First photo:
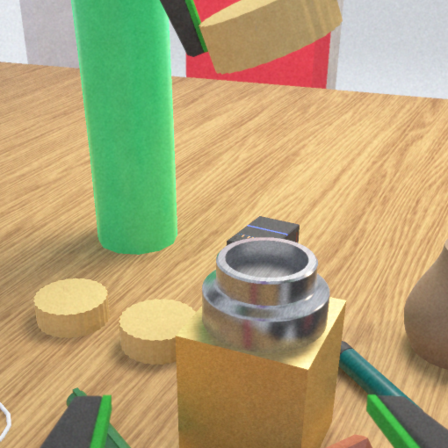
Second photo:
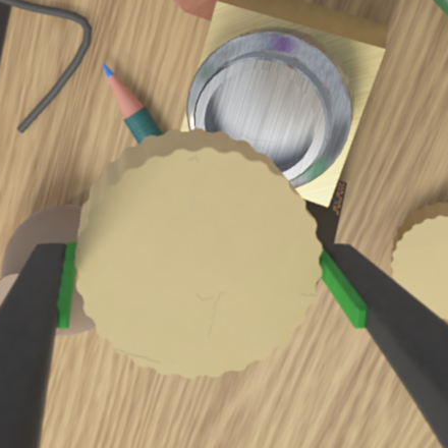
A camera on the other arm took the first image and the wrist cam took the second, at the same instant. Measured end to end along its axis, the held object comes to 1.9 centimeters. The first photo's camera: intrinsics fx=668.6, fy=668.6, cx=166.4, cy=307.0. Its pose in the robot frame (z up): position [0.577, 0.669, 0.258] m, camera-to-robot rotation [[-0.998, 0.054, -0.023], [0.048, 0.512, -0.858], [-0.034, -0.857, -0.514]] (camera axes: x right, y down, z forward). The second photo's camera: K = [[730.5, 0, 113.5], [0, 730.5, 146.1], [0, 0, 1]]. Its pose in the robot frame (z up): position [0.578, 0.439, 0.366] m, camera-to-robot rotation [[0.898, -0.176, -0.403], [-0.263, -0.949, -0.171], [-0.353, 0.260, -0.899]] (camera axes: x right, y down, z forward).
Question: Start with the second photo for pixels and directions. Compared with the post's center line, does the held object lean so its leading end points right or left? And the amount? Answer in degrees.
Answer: Left, 21°
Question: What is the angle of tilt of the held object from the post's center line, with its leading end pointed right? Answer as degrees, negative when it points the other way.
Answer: -21
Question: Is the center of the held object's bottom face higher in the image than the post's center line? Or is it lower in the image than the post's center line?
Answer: Lower
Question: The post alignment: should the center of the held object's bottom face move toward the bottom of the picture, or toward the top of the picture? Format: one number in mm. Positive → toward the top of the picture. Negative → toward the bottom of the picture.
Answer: +5
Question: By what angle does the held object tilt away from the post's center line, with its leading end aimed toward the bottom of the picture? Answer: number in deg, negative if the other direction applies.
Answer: +2
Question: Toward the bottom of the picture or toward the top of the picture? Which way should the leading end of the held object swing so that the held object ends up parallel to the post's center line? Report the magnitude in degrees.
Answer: Up, 2°
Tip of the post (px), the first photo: [266, 258]
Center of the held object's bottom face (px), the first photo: [277, 45]
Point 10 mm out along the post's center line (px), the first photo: [267, 238]
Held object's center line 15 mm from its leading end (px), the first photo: [265, 8]
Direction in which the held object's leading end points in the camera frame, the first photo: [0.39, 0.81, 0.44]
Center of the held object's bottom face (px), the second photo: [189, 236]
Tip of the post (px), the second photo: [258, 124]
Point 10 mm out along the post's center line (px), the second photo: [253, 131]
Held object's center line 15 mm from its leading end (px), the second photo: [196, 260]
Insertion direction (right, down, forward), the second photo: [0.35, -0.26, 0.90]
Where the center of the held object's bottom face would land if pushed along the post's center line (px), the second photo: [257, 138]
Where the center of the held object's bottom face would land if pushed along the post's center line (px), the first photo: [267, 253]
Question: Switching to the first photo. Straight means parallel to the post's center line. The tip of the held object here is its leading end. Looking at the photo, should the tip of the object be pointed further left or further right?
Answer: It should be pointed further left.
